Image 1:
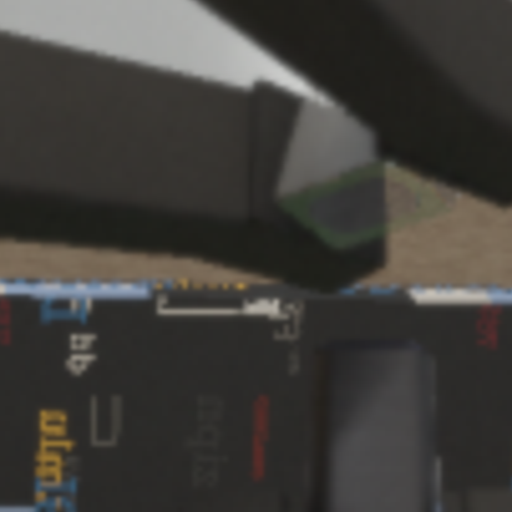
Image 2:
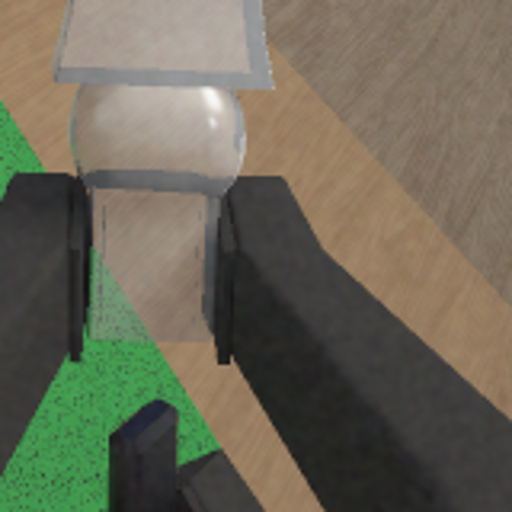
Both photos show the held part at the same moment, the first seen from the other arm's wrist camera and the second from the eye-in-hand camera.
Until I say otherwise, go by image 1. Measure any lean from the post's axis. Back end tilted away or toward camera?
away
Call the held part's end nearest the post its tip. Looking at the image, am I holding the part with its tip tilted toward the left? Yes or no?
Yes
